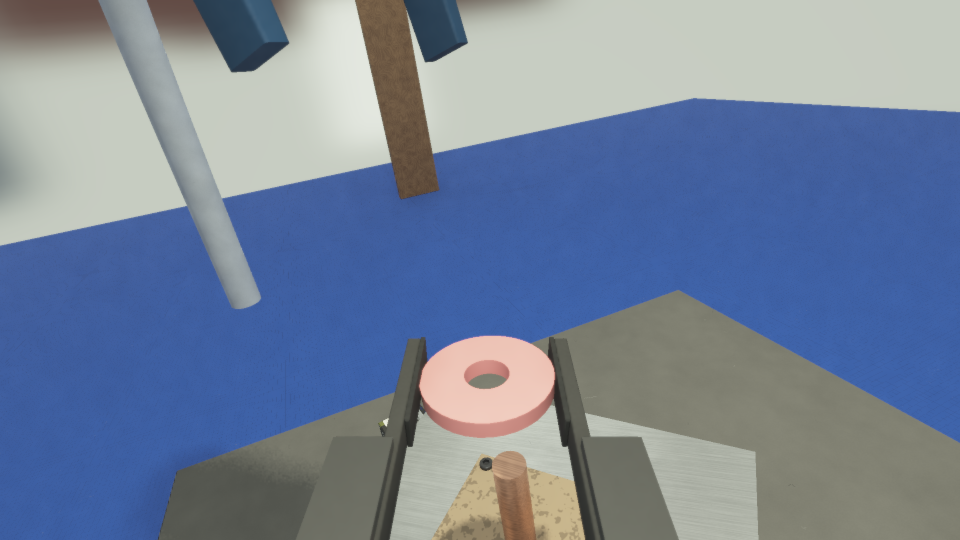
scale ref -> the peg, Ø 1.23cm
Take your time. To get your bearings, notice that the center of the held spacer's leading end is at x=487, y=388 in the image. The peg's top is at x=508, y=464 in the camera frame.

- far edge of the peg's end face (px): x=506, y=451
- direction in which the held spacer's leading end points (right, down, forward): [0.07, 0.90, 0.44]
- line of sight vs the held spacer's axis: 49.8°
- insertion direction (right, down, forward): [0.13, 0.89, 0.44]
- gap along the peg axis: 39 mm
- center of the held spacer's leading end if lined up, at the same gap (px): x=495, y=377
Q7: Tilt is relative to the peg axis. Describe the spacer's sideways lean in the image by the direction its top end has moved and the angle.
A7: Right, 3.7°
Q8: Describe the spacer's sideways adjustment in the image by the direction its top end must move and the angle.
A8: Left, 3.7°
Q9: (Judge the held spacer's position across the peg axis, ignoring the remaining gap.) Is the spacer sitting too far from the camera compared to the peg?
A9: No
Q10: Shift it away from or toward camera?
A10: Away
